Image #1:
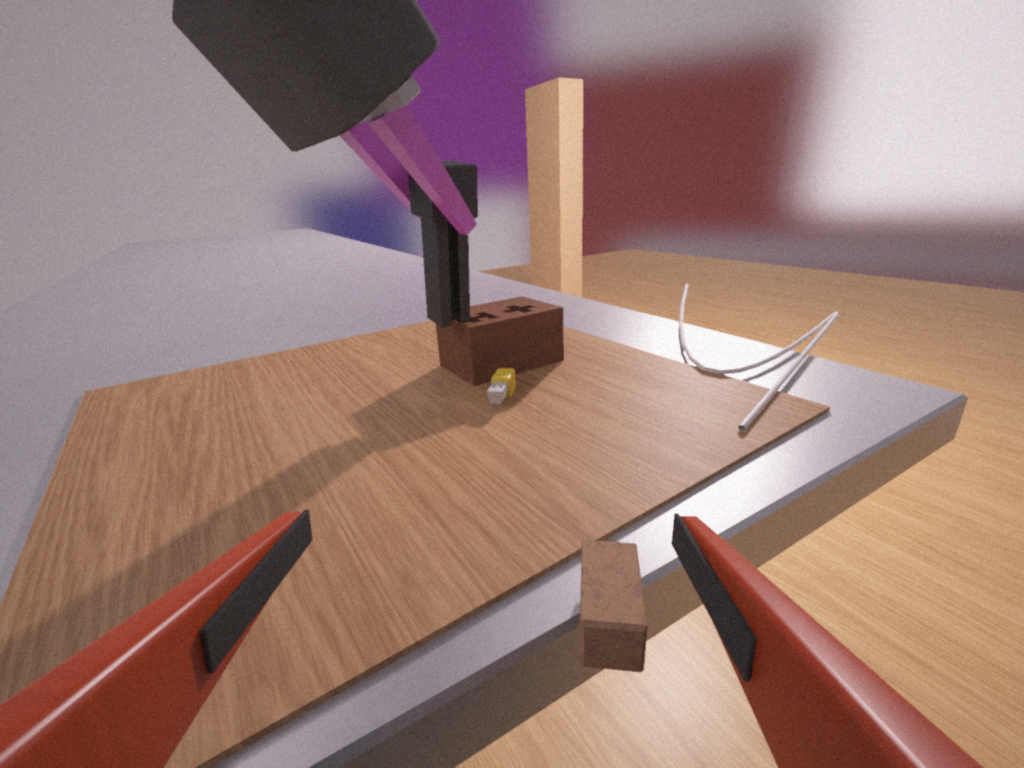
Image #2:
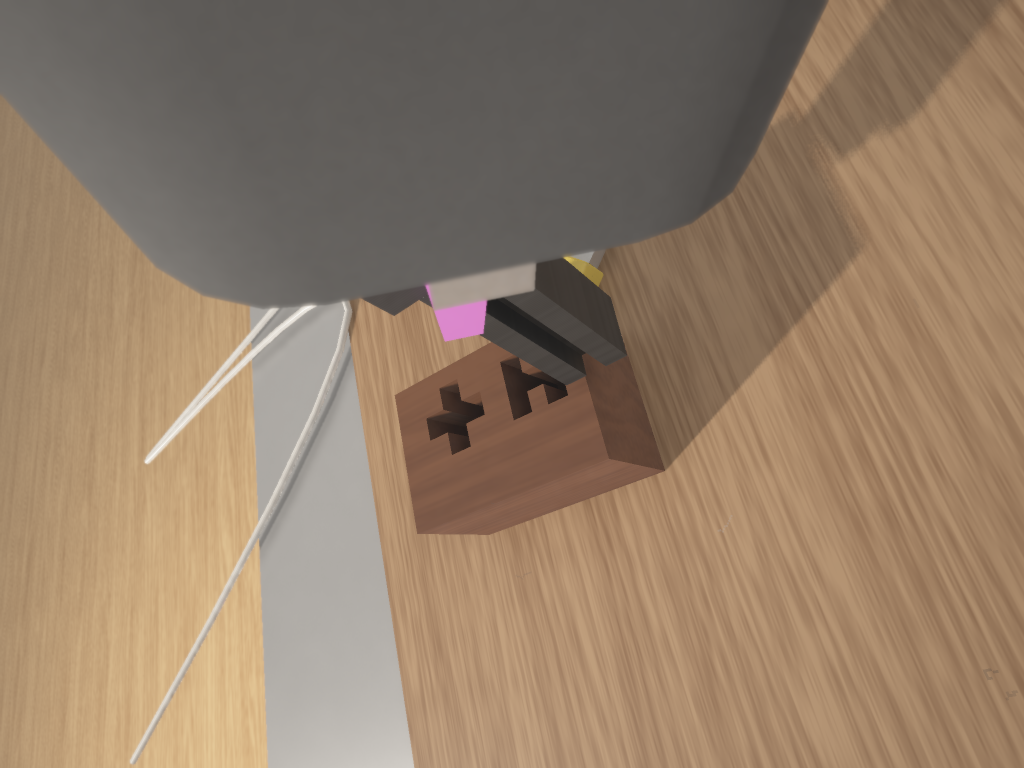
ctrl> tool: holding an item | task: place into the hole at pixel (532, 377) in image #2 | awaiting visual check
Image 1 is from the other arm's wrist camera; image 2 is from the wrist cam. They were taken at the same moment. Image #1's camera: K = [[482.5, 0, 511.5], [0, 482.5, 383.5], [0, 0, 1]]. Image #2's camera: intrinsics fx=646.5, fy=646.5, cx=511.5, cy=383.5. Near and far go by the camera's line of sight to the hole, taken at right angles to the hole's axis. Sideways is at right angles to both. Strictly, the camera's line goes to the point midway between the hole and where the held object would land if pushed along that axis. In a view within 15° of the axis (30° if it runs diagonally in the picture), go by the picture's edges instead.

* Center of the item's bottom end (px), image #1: (448, 319)
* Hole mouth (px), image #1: (478, 317)
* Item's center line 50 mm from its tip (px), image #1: (444, 229)
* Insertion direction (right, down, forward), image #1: [0.05, 0.92, 0.38]
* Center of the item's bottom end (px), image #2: (588, 341)
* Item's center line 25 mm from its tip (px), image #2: (532, 301)
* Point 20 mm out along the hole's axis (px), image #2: (488, 361)
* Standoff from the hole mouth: 2 mm
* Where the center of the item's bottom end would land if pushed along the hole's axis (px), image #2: (593, 343)
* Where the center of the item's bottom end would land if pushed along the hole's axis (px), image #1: (449, 323)
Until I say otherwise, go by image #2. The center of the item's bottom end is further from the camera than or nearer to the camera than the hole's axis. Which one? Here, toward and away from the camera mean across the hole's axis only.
Nearer
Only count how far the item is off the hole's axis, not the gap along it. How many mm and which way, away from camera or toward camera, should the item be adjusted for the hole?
14 mm away from the camera.
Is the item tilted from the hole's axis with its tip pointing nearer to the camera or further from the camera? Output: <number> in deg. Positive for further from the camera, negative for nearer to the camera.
-5
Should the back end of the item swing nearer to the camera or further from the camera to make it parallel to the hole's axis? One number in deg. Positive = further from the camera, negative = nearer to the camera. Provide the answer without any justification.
-5
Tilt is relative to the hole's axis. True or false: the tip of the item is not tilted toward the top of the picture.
True
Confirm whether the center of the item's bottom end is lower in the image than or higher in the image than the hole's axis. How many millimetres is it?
Higher, 15 mm
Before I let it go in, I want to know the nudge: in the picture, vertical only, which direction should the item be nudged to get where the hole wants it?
Down
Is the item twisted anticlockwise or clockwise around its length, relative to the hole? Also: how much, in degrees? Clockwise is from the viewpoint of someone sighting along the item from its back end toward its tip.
Anticlockwise, 1°
